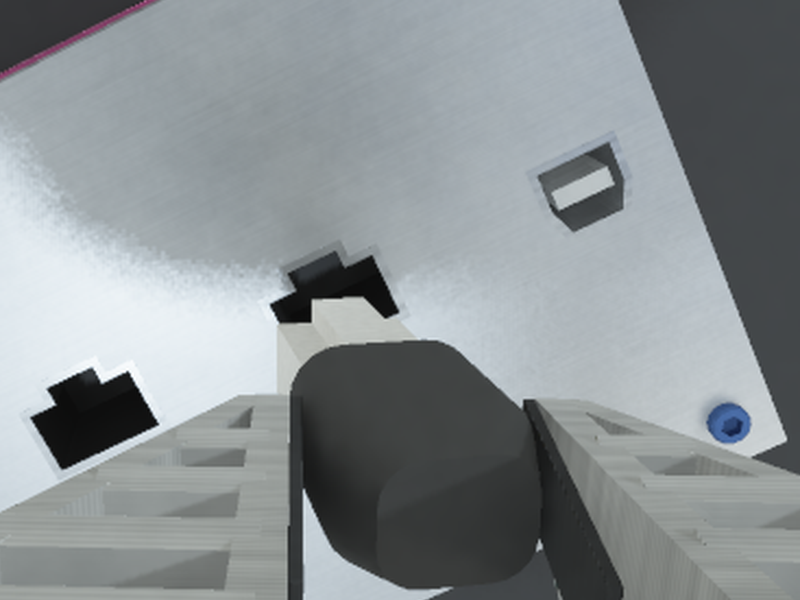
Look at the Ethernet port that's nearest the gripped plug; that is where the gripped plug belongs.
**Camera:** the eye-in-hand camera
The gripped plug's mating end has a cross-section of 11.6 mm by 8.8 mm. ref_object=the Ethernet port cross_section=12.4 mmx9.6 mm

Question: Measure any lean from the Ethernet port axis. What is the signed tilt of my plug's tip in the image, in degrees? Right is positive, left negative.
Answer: -8°

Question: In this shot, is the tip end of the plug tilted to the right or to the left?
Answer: It's tilted to the left.

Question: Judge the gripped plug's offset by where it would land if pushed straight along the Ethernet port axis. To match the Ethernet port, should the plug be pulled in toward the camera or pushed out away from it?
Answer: Pushed out

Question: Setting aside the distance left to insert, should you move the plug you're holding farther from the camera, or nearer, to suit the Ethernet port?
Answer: Farther

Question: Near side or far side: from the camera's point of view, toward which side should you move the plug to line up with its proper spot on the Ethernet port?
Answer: Far side

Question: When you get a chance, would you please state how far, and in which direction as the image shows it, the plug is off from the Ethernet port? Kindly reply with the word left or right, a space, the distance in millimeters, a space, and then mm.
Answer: left 1 mm

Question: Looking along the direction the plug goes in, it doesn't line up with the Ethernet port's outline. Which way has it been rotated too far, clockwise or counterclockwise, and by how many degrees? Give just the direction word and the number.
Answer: clockwise 26
